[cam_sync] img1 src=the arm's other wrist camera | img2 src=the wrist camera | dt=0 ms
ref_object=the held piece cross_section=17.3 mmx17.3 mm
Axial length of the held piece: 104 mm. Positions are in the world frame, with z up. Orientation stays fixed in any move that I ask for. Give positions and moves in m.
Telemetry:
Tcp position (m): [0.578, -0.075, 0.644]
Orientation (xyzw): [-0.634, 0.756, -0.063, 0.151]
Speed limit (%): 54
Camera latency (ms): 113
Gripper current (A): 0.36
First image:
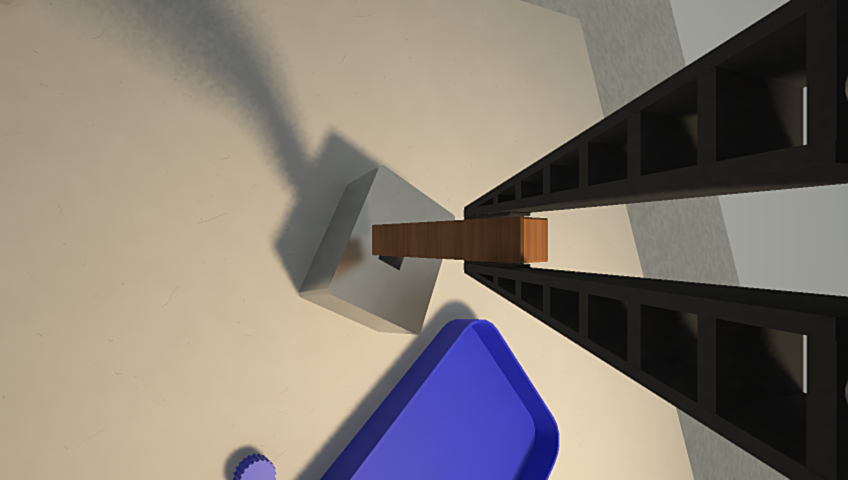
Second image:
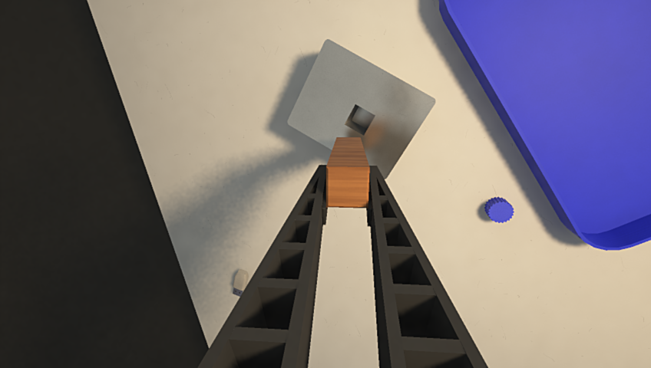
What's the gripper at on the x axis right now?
0.578 m
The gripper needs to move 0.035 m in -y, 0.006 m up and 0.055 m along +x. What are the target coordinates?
[0.633, -0.110, 0.650]
